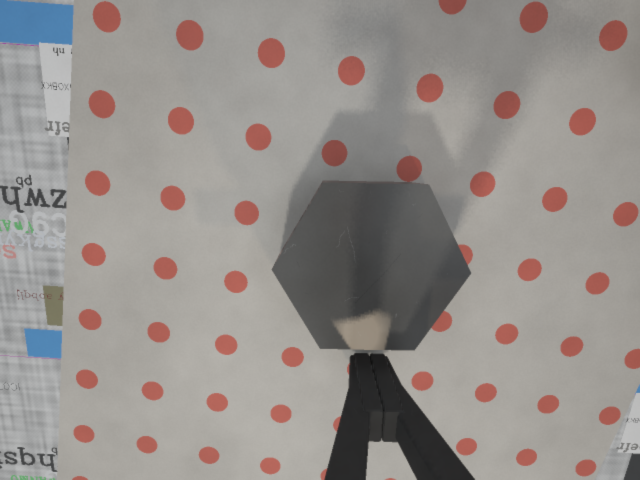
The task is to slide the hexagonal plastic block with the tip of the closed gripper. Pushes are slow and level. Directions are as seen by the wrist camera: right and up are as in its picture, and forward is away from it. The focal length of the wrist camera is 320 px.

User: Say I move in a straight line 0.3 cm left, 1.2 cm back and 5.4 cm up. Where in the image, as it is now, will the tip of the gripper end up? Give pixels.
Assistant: (365, 260)

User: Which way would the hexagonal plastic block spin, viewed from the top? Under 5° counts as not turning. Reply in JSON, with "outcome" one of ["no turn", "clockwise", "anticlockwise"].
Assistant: {"outcome": "no turn"}
